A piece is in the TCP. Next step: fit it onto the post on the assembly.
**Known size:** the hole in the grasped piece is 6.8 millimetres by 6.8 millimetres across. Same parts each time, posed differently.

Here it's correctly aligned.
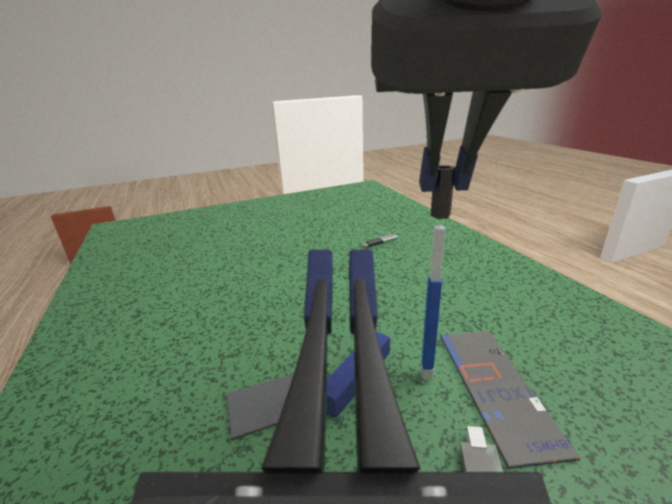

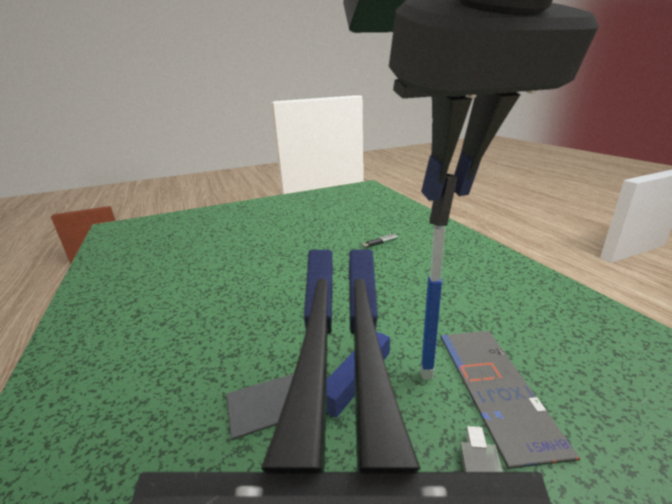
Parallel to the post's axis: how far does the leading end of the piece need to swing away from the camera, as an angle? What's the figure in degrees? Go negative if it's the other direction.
2
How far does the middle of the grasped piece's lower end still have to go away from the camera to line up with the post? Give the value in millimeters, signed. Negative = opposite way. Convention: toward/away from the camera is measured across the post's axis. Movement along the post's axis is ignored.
1
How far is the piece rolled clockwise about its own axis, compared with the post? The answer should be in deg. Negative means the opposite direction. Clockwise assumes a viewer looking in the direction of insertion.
-18
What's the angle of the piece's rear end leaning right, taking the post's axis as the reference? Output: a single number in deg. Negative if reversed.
6
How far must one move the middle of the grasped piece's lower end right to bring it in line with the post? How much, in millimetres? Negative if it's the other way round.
1
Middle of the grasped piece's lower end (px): [438, 223]
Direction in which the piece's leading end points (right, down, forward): [-0.07, 0.90, 0.43]

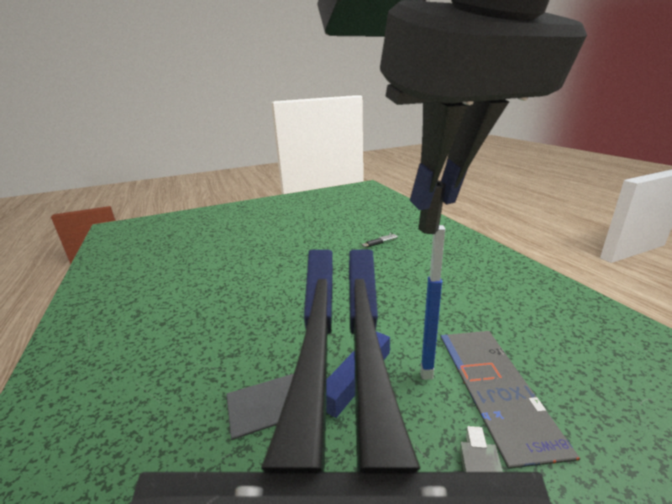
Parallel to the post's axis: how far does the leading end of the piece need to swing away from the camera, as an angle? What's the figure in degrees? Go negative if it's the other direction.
-6
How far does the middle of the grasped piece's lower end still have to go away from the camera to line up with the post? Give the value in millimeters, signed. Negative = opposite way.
7
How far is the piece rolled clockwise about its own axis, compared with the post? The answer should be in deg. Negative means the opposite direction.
4
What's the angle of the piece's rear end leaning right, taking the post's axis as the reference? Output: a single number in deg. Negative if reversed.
3
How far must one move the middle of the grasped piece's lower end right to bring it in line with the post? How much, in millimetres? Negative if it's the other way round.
7
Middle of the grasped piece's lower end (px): [428, 229]
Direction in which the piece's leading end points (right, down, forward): [0.01, 0.84, 0.54]

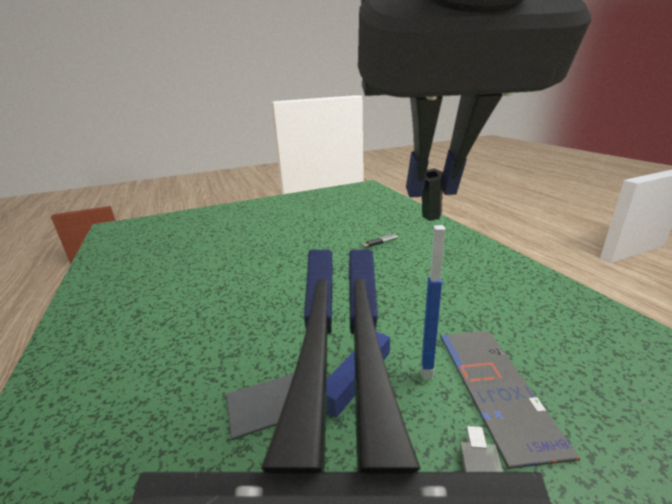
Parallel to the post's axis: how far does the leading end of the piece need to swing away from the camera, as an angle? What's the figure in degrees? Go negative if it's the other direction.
-21
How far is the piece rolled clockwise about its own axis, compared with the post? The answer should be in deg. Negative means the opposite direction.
-5
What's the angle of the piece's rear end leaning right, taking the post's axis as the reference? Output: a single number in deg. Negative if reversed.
-3
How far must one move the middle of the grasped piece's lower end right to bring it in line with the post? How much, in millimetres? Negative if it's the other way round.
5
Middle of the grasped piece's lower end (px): [432, 214]
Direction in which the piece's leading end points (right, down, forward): [0.18, 0.69, 0.70]

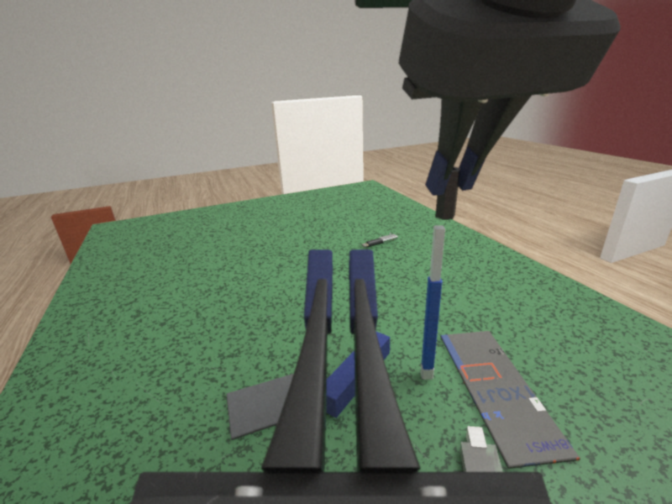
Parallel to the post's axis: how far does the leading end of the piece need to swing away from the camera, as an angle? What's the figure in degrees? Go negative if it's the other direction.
-2
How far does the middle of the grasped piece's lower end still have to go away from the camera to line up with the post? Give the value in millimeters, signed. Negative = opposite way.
-2
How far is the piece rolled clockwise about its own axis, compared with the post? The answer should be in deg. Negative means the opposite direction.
-4
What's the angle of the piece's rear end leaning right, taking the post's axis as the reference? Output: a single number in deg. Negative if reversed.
0
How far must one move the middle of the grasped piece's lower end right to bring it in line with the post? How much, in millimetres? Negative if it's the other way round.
-3
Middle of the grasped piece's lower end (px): [445, 216]
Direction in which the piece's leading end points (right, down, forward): [0.04, 0.88, 0.47]

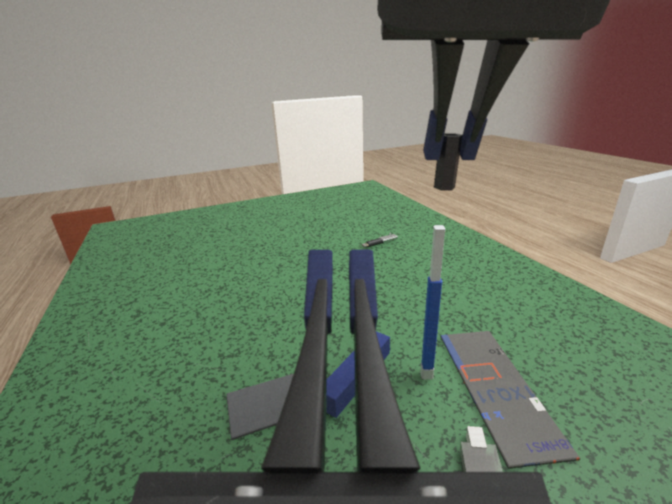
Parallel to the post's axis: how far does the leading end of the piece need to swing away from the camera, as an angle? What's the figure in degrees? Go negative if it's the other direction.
0
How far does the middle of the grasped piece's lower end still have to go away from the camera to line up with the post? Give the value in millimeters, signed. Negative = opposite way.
4
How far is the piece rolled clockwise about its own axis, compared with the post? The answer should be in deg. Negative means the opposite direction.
1
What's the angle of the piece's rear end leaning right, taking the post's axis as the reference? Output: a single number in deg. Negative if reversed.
2
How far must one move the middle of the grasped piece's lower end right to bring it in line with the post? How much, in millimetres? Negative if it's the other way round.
-1
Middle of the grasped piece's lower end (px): [444, 188]
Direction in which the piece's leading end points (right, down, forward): [0.01, 0.90, 0.45]

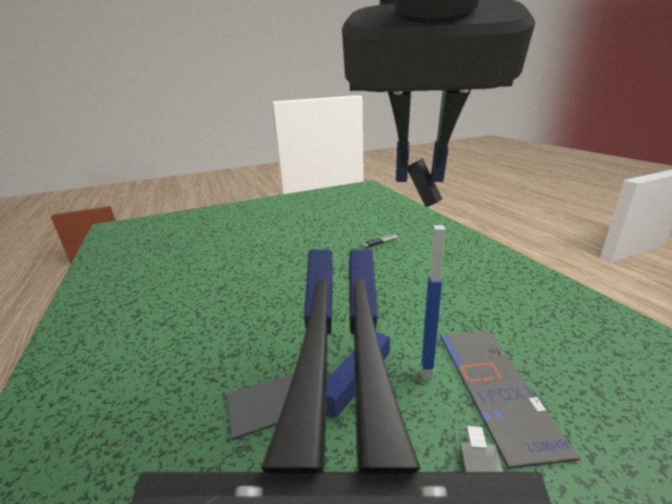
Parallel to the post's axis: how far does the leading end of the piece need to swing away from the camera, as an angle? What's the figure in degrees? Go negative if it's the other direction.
11
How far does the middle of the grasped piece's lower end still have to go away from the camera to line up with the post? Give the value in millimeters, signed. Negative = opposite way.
-21
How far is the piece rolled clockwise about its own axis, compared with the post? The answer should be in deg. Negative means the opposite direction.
18
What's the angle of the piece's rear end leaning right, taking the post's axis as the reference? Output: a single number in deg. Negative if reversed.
-29
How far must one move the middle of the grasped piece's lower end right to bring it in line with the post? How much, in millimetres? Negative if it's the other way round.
5
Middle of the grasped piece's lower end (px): [434, 203]
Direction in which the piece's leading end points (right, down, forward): [0.47, 0.88, 0.12]

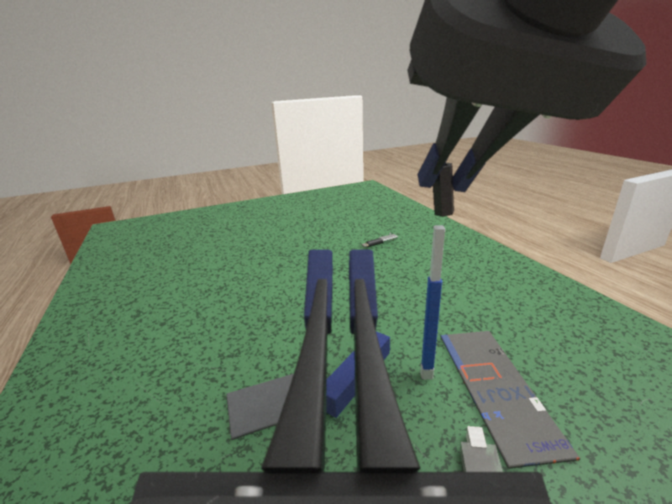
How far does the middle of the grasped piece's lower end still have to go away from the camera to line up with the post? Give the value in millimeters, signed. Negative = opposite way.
-1
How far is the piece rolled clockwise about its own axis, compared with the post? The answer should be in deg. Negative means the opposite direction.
-5
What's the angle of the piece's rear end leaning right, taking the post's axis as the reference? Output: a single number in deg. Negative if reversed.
-7
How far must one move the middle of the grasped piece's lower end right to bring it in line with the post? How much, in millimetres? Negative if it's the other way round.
-2
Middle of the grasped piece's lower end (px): [444, 213]
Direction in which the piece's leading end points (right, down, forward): [0.17, 0.89, 0.43]
